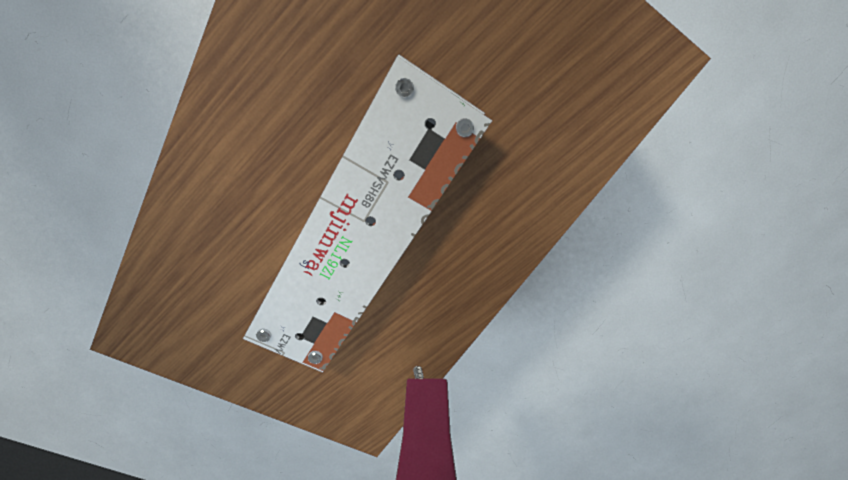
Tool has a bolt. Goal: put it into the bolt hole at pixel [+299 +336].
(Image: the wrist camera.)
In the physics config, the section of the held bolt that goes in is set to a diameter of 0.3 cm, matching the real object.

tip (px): (417, 368)
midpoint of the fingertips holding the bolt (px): (427, 401)
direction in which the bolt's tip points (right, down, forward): [-0.17, -0.51, 0.85]
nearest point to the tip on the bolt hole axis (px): (294, 349)
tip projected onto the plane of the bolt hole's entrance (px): (417, 355)
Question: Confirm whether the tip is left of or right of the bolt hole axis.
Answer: right
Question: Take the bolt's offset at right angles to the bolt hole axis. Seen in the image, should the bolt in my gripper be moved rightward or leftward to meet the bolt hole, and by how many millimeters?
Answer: Leftward, 43 mm
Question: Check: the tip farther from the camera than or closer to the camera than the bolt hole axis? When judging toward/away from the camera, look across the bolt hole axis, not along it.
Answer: farther
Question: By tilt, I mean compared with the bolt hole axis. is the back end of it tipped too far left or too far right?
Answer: right
